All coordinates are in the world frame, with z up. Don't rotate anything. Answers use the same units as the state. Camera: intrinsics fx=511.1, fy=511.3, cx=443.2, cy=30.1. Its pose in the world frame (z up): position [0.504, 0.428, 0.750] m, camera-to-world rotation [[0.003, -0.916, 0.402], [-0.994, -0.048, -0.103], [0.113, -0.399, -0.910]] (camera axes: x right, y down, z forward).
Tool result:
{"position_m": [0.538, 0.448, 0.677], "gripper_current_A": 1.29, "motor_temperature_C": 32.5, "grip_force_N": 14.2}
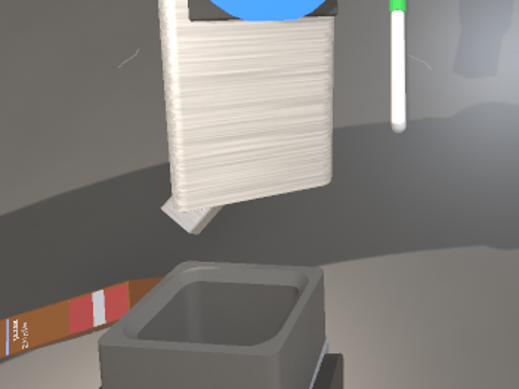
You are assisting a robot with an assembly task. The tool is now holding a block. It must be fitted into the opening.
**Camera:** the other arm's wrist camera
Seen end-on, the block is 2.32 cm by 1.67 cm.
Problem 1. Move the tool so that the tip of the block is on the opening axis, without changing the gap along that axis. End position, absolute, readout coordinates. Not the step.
[0.542, 0.457, 0.668]

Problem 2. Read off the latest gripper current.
1.29 A
